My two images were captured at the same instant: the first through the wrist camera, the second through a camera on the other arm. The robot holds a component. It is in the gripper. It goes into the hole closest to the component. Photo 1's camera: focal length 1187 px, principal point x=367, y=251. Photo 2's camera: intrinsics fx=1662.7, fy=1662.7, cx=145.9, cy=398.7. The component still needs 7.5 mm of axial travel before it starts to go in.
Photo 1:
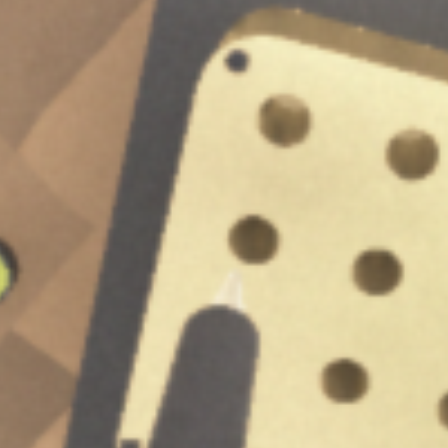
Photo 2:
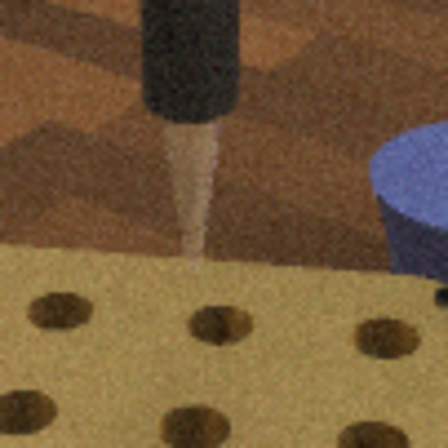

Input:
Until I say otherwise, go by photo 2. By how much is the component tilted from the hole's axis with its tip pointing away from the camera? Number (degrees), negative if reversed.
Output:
2
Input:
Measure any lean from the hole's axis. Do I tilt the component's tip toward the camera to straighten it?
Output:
Yes.
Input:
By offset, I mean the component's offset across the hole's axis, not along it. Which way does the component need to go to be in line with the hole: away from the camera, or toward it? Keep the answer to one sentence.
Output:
It needs to go toward the camera.
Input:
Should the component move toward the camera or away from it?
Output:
toward
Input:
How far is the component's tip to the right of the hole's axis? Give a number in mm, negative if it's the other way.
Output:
-3.5
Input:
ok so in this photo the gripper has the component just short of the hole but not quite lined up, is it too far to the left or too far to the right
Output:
too far to the left
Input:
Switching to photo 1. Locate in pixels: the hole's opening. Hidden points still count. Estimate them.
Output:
x=253, y=240
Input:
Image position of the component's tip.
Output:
x=234, y=273
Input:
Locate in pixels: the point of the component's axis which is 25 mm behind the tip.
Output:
x=221, y=336
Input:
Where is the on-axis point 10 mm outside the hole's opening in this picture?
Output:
x=247, y=261
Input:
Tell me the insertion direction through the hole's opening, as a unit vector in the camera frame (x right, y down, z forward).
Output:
[0.01, -0.36, 0.93]
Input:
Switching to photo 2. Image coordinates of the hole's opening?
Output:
x=220, y=324
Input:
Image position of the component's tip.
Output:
x=193, y=270
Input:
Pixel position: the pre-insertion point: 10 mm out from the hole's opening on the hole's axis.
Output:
x=219, y=264
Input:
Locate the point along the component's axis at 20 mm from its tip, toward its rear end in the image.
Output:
x=191, y=143
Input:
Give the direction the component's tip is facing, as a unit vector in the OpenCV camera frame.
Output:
[0.03, 0.76, 0.65]
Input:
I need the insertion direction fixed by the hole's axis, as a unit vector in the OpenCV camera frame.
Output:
[0.03, 0.78, 0.62]
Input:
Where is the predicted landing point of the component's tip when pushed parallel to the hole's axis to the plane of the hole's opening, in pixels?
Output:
x=194, y=315
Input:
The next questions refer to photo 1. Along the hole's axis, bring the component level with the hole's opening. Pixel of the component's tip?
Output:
x=239, y=257
